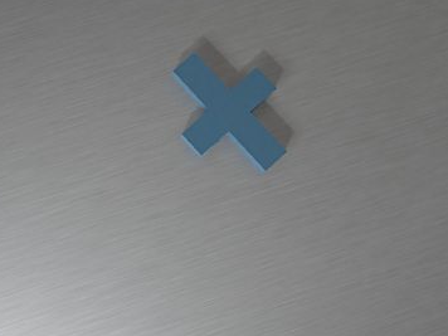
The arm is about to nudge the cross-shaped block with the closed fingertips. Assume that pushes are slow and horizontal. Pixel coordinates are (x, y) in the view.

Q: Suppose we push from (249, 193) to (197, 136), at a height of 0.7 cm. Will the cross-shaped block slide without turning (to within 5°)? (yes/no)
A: no
